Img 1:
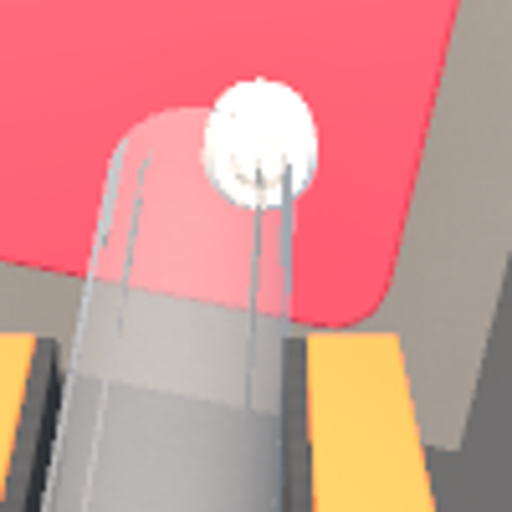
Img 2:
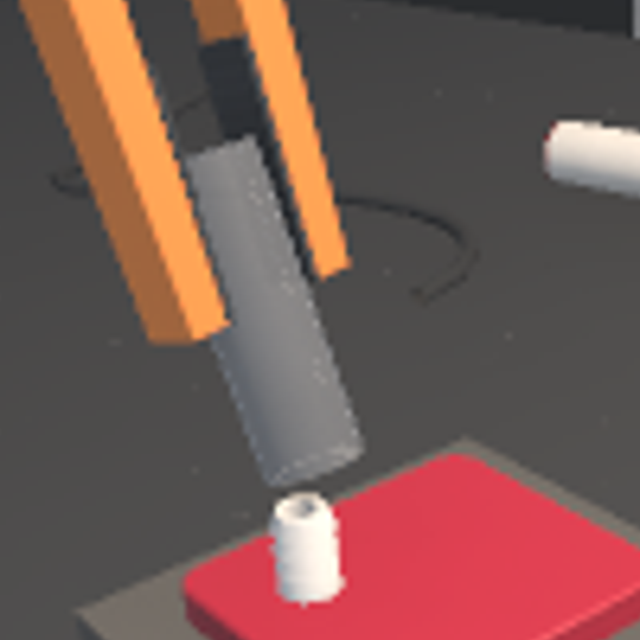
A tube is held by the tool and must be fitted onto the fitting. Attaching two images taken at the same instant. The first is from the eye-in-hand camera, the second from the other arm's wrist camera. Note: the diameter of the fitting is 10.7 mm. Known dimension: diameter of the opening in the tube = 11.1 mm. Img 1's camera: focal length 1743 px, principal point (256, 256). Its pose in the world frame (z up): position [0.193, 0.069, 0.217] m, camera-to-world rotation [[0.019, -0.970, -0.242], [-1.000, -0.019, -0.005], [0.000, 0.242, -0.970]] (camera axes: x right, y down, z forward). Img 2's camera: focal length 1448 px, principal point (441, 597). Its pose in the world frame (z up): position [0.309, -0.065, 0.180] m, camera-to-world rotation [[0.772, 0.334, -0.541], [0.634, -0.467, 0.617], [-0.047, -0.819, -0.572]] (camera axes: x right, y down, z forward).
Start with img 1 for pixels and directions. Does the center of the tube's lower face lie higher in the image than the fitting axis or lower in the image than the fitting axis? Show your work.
Leading end at (201, 185), fitting at (260, 162)
Gap along the axis ≈ 4.9 mm
Pushed straight on, it lands at (202, 174)
Its miss has a component of 12.1 px down in the image
Scale that way ≈ 10.86 px/mm
Offset = 12.1 / 10.86 = 1.1 mm
Answer: Lower

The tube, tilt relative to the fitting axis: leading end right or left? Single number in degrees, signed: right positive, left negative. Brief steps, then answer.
Leading end at (201, 185)
30 mm back along its center line: (174, 410)
If it were straight, that would be at (188, 270)
The difference has a component of 16.7 px left
At about 13.8 px/mm, that's 16.7 / 13.8 = 1.2 mm
Its rear end leans asin(1.2 / 30) = 2° that way, so its leading end points right
Answer: 2

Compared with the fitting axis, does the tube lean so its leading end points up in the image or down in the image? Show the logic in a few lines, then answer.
Leading end at (201, 185)
30 mm back along its center line: (174, 410)
If it were straight, that would be at (188, 270)
The difference has a component of 149.0 px down in the image
At about 13.22 px/mm, that's 149.0 / 13.22 = 11.3 mm
Its rear end leans asin(11.3 / 30) = 22° that way, so its leading end points up in the image
Answer: Up
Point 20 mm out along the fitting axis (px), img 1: (261, 209)
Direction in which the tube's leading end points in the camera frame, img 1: [0.04, -0.59, 0.81]
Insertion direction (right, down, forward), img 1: [0.00, -0.24, 0.97]
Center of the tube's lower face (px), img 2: (315, 466)
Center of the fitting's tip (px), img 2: (301, 508)
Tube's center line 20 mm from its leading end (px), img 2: (271, 345)
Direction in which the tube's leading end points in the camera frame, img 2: [0.31, 0.90, 0.31]
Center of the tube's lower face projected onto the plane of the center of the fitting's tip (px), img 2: (318, 492)

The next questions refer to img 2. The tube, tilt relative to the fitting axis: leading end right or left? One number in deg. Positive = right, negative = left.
13

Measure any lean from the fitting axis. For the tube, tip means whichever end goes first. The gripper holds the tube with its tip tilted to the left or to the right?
The tip is tilted to the right.

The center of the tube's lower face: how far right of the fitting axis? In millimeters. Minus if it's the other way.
3.0

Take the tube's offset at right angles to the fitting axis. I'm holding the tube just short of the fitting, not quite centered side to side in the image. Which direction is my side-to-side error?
Rightward.
